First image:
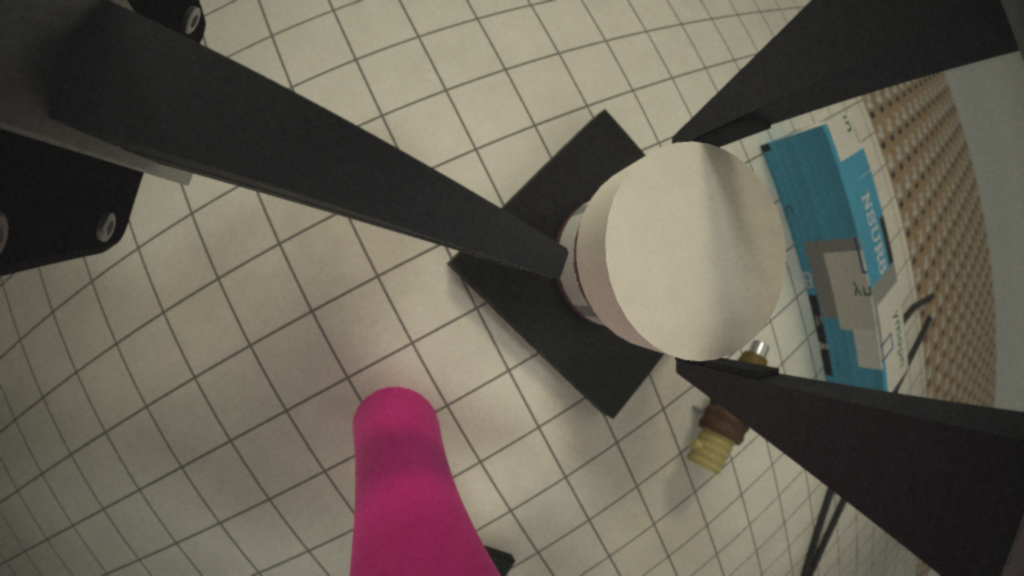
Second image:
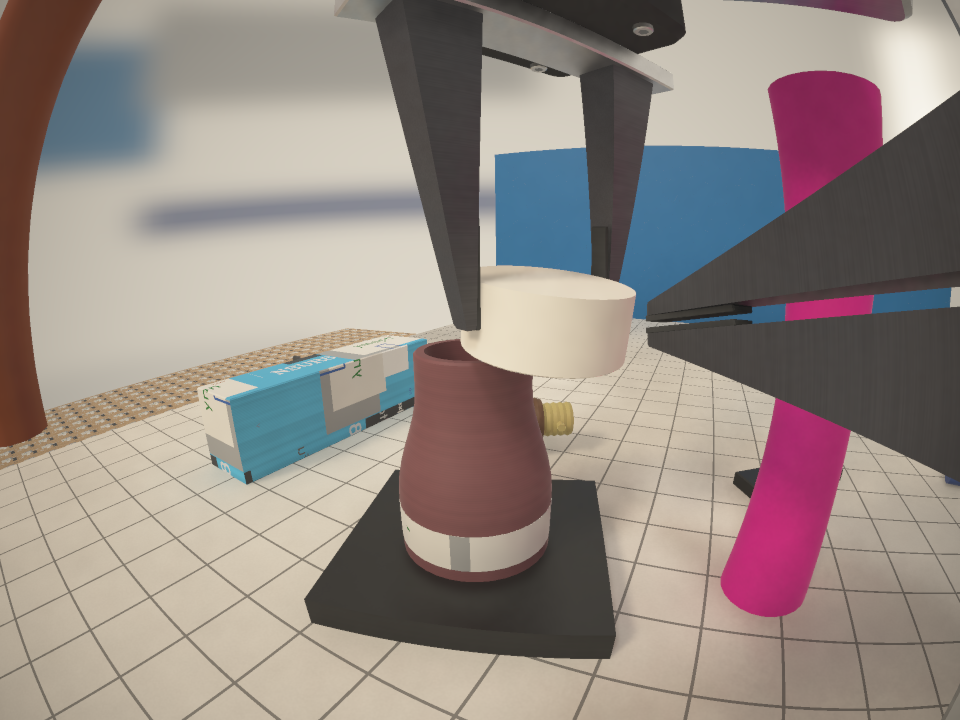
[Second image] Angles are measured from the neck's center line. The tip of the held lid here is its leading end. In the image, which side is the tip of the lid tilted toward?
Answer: Left
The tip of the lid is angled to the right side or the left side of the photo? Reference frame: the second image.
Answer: It is angled to the left side.
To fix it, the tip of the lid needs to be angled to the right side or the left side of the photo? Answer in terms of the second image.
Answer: It needs to be angled to the right side.
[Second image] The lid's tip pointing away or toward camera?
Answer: away
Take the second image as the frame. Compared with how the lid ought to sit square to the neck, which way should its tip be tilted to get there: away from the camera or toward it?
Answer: Toward it
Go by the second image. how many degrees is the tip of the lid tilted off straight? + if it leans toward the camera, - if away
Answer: -6.0°
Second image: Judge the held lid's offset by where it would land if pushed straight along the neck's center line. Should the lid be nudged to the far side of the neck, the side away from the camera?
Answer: Yes
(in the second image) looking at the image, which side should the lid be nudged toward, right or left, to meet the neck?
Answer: left
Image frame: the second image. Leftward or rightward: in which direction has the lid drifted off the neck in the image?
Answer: Rightward
